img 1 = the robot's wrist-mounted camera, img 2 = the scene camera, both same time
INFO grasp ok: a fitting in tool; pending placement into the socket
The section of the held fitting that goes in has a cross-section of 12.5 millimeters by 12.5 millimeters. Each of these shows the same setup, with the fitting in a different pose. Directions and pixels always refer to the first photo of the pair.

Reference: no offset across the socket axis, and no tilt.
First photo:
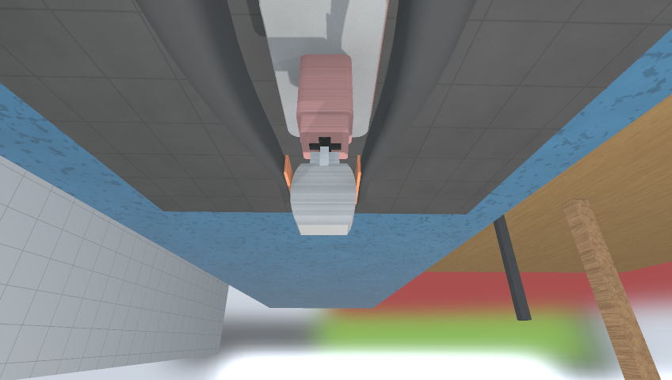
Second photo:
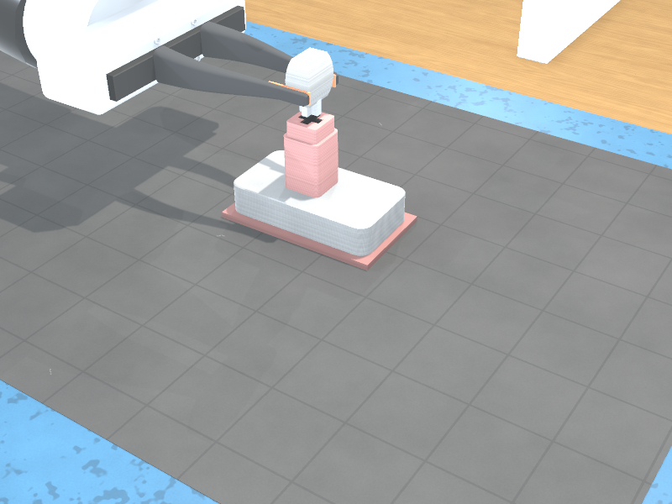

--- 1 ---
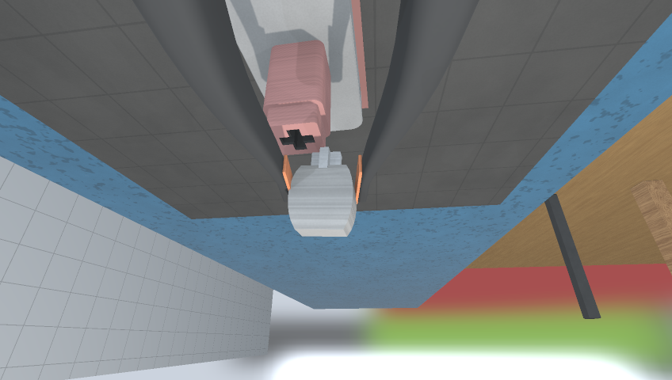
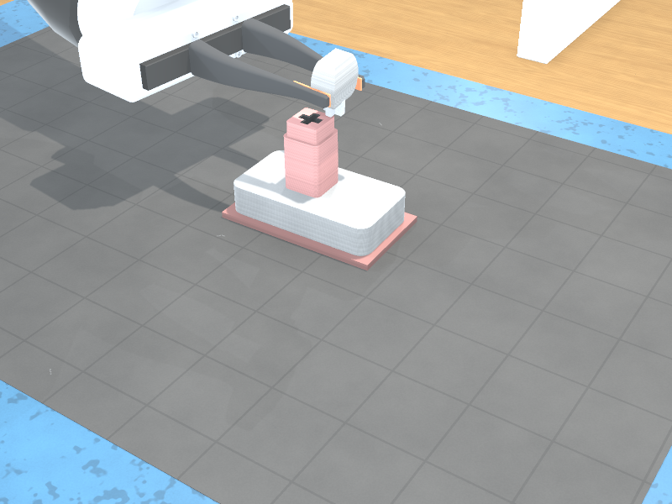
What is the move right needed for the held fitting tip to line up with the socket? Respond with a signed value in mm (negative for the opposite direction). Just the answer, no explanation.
-12.9
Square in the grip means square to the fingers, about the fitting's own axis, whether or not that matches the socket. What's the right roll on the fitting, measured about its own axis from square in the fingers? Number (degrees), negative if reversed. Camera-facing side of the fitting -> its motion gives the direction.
-9
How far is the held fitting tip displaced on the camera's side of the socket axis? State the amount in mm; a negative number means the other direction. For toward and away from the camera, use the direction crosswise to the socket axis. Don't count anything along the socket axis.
-6.1
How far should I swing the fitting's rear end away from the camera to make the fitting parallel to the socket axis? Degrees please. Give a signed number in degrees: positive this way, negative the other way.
-5
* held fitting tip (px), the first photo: (327, 153)
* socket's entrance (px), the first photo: (297, 140)
